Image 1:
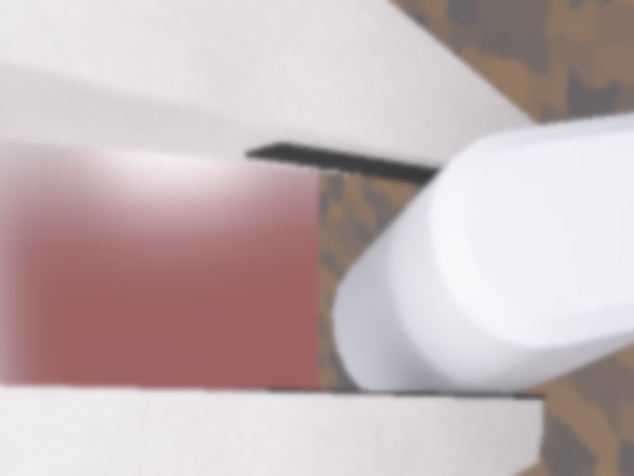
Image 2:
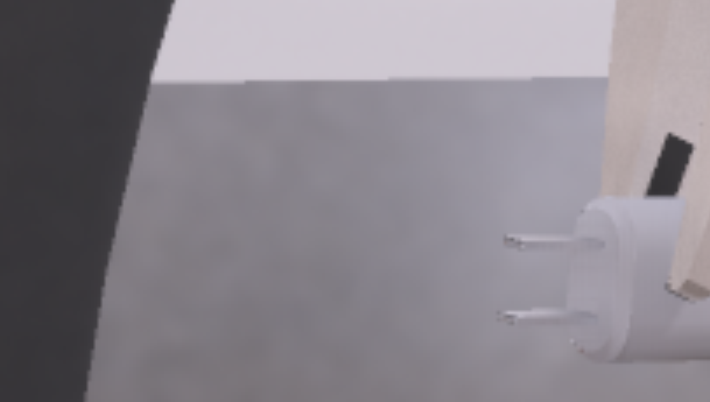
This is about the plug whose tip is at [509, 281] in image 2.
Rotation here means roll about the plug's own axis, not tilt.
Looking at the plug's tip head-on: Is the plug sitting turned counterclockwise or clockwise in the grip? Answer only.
clockwise

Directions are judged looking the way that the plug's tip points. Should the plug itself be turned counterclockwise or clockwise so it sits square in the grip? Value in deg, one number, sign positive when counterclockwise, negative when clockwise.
-13

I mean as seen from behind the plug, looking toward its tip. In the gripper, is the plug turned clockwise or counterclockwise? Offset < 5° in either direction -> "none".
counterclockwise

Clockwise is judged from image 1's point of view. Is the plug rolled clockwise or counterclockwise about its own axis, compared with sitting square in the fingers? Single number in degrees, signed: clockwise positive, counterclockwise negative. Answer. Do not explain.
-13
